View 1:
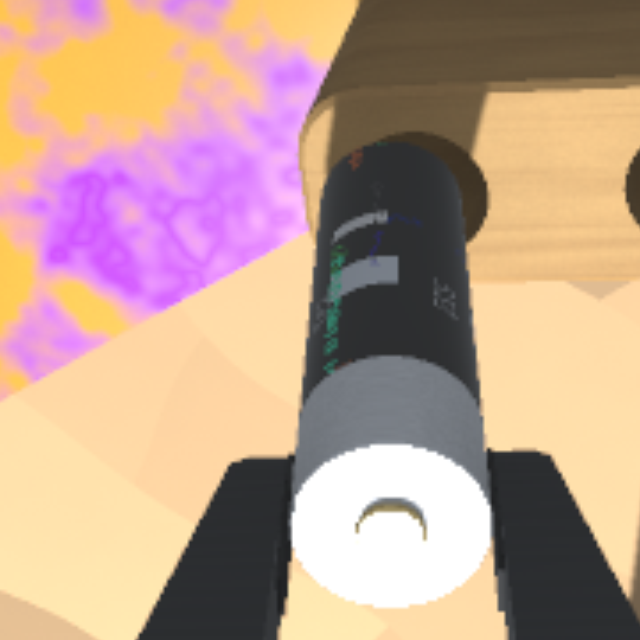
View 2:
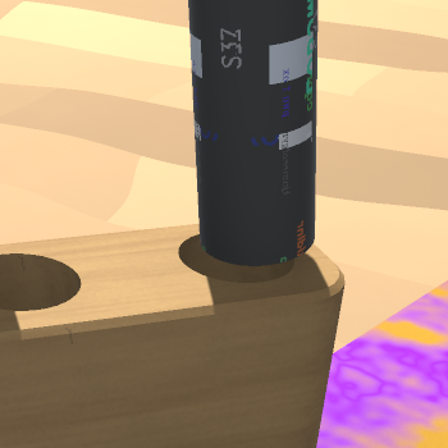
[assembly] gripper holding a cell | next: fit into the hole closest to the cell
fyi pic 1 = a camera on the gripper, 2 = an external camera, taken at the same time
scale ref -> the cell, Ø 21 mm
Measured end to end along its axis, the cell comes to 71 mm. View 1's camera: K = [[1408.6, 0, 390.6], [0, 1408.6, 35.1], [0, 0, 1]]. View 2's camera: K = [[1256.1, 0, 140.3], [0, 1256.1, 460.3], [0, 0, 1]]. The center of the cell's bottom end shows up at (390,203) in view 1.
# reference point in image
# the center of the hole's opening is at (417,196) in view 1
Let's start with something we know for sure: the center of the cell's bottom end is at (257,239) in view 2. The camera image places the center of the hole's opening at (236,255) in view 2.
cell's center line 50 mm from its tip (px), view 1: (390,409)
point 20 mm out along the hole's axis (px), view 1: (399,265)
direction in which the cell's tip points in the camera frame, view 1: [0.00, -0.37, 0.93]
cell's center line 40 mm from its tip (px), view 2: (253,20)
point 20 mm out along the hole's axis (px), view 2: (248,151)
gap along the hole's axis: 3 mm
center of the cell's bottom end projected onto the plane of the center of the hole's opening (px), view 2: (255,255)
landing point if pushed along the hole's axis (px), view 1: (393,193)
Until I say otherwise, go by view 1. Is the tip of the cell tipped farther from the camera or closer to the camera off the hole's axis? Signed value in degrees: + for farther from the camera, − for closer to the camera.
+2
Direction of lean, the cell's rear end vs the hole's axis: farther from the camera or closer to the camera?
closer
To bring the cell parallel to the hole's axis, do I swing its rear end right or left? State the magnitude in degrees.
left, 8 deg
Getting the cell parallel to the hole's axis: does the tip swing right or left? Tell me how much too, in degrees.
right, 8 deg
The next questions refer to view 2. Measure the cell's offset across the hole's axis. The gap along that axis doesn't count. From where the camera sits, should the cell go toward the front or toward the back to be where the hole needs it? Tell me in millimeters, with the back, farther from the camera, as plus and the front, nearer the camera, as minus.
-1 mm
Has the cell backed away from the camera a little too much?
Yes
